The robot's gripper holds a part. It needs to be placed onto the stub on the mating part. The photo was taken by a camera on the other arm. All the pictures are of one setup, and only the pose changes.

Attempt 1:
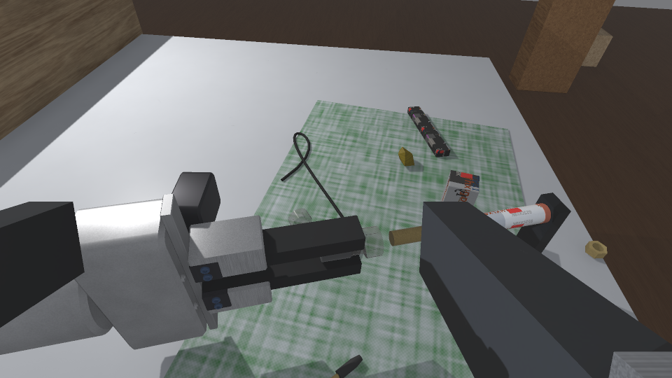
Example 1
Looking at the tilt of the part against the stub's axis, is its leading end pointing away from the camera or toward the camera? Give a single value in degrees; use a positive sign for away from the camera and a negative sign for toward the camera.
0
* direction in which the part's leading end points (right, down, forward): [0.97, -0.13, 0.19]

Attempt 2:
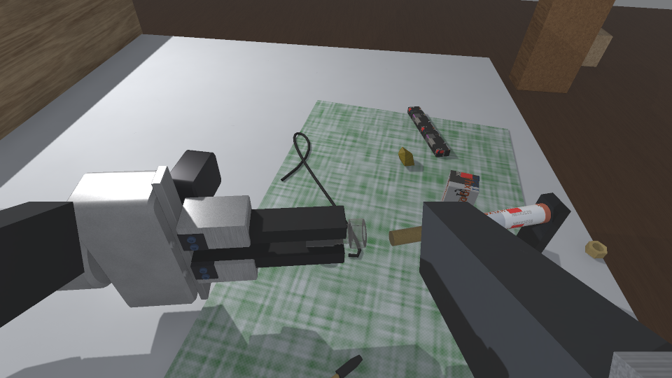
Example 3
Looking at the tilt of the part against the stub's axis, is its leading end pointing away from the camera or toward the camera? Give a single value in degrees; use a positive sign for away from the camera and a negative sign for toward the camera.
-5
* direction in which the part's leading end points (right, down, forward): [1.00, -0.04, 0.08]

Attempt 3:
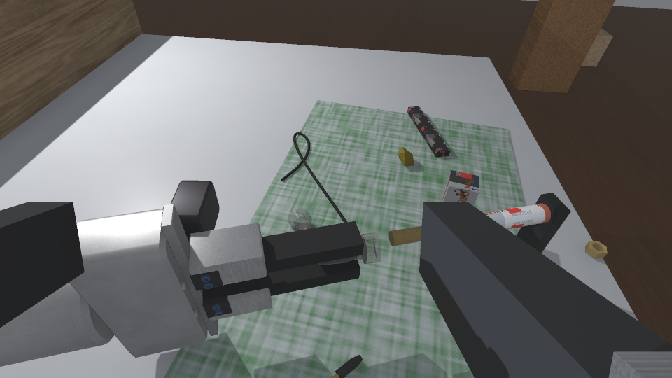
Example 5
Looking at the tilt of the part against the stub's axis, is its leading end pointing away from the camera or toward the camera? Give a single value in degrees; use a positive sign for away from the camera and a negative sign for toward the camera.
-2
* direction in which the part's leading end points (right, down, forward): [0.98, -0.09, 0.15]

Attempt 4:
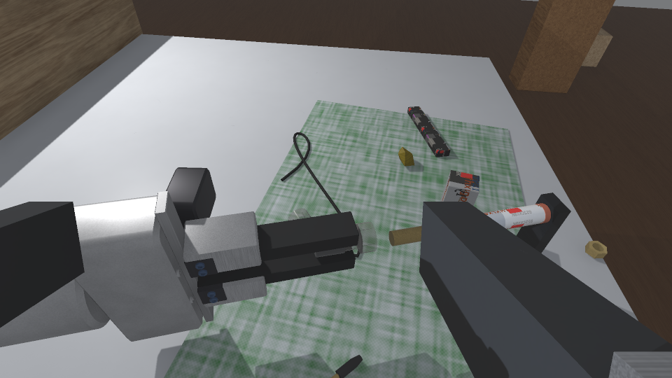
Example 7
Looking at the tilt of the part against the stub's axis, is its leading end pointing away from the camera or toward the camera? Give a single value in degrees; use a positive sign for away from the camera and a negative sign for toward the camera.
0
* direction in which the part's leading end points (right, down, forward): [0.97, -0.13, 0.19]

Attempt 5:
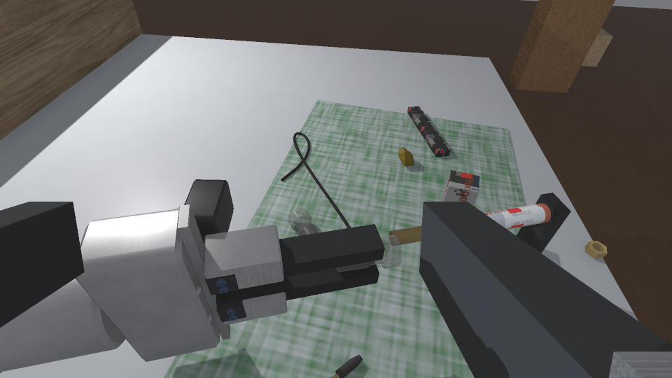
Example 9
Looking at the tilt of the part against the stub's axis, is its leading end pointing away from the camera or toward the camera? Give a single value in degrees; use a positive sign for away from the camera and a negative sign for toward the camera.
+1
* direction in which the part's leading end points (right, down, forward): [0.97, -0.11, 0.21]

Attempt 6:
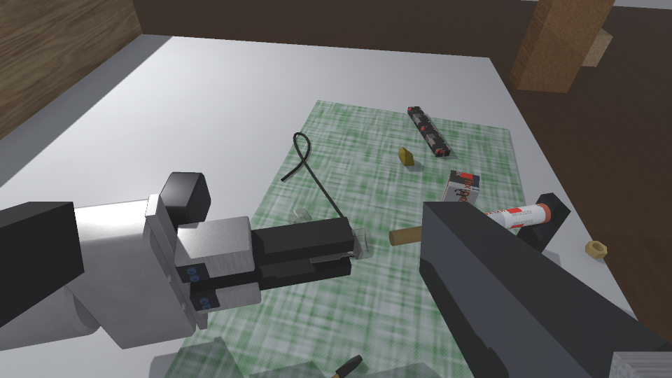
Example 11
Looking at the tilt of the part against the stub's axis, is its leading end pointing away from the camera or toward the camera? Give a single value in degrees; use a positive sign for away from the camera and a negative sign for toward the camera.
0
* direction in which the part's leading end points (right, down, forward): [0.98, -0.12, 0.18]

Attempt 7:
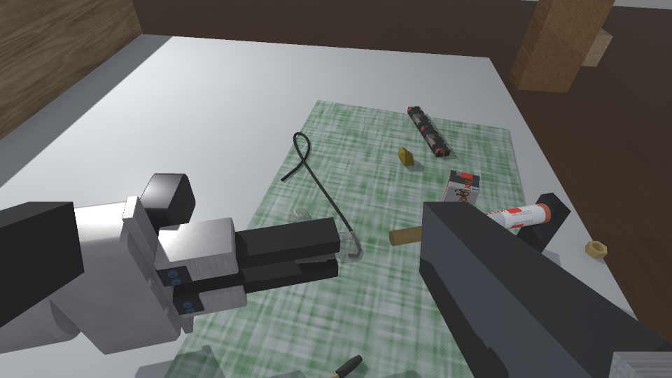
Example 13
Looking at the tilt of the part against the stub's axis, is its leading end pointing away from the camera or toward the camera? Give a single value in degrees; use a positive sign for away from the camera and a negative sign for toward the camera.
+6
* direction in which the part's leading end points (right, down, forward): [0.96, -0.03, 0.28]

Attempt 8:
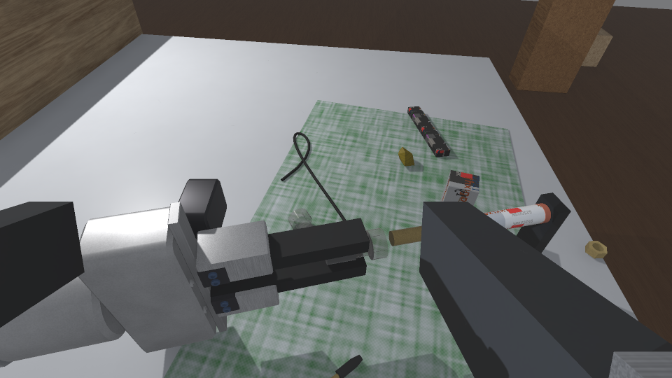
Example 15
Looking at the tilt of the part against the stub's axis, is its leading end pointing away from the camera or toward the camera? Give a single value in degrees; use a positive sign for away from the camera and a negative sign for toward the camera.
-2
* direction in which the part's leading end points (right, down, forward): [0.97, -0.15, 0.17]
